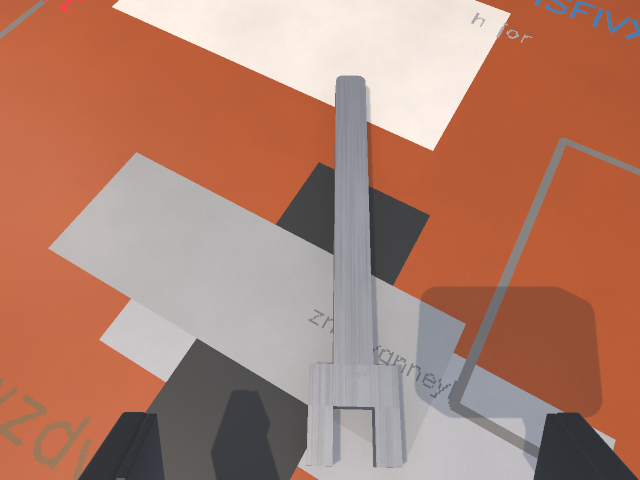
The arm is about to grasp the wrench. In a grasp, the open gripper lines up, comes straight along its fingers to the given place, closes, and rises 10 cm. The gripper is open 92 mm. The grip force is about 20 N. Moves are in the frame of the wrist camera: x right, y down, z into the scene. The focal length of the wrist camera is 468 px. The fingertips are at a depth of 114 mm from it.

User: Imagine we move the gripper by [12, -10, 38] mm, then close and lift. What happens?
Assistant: It's held firmly, and lifts cleanly.

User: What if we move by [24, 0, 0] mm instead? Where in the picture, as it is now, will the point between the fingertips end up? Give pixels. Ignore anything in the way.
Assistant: [449, 450]

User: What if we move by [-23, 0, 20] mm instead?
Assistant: [266, 418]

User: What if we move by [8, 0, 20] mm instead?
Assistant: [373, 419]

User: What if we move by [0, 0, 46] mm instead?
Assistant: [342, 390]
